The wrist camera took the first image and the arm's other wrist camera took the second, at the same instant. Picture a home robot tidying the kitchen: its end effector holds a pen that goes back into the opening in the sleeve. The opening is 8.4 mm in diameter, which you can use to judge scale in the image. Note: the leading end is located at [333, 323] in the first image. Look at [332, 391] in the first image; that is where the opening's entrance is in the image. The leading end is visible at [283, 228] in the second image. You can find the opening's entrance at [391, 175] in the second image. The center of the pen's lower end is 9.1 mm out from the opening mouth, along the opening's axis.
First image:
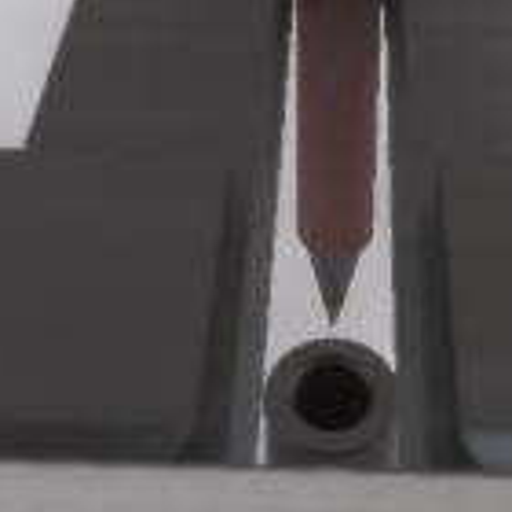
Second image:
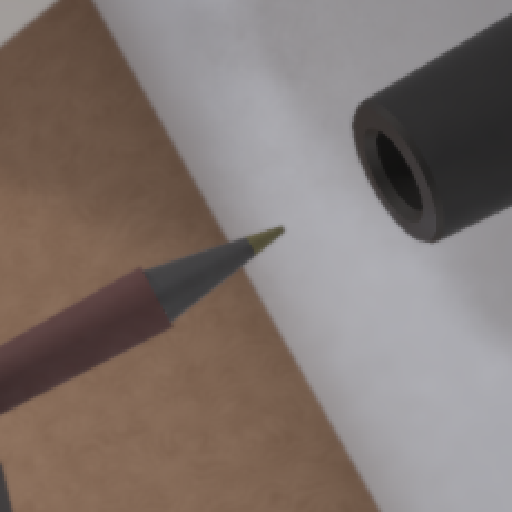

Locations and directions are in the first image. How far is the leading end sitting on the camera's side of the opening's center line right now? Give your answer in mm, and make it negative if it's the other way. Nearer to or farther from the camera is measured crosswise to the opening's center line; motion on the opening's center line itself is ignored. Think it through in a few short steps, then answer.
The first image: leading end at [333, 323], opening at [332, 391]
The second image: leading end at [283, 228], opening at [391, 175]
Let g be the gap along the axis, d the offset away from the first image's camera, and s the offset to the right in the first image
s ≈ -0.1 mm
In the first image it looks 6.4 mm out along the axis: 0.61 g + 0.79 d = 6.4
In the second image it looks 9.1 mm out along the axis: 0.97 g + 0.22 d - 0.13 s = 9.1
Solving: g = 9.1 mm, d = 1.1 mm
So: -1.1
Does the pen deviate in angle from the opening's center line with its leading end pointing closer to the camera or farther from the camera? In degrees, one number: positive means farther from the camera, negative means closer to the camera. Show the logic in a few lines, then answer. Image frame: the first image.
If it were straight, the pen would be seen about 41° from end-on
It's seen about 41° from end-on
Its tail end leans 41 - 41 = 0°
So: 0
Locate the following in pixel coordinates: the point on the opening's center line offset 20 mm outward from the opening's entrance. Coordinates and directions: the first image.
[335, 254]
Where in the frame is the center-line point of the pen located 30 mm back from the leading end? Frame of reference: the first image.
[337, 92]
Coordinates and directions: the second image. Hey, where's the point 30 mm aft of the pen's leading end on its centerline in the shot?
[22, 368]
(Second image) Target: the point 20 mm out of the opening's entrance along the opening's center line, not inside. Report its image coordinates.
[179, 289]
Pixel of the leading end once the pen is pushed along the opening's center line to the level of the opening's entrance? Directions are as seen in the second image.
[386, 173]
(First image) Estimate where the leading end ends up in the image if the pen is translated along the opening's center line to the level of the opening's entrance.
[331, 383]
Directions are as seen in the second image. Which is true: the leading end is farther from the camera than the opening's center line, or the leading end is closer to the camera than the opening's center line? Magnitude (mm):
Farther, 0.9 mm
